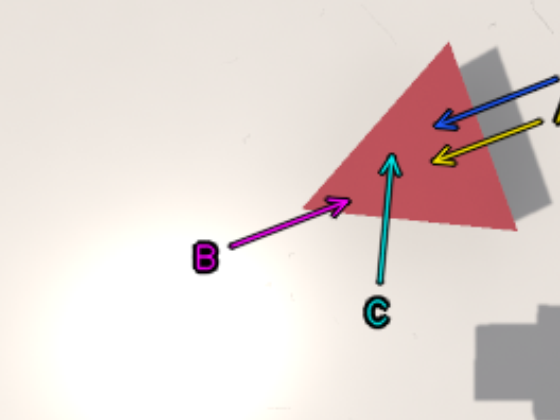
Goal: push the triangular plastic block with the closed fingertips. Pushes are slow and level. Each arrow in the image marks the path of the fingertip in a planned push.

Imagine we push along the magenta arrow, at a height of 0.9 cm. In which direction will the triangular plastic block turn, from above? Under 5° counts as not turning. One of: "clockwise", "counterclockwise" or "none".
none
